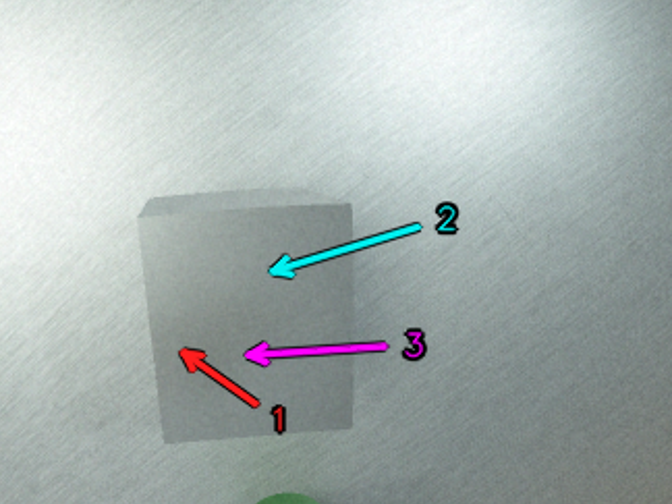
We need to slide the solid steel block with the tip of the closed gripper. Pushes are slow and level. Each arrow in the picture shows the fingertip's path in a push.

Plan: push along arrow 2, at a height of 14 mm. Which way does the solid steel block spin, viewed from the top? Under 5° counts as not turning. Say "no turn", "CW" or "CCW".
no turn
